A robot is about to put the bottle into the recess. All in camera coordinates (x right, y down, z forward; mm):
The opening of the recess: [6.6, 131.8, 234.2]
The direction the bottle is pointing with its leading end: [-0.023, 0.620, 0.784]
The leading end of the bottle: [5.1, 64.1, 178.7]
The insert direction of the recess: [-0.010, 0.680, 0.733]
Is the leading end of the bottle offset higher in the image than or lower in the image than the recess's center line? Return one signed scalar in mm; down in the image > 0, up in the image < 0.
-11.9
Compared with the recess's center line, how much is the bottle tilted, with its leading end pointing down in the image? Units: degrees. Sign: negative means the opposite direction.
-5
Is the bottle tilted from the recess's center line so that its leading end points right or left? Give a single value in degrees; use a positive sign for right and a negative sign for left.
-1
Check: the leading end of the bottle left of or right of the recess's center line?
Left
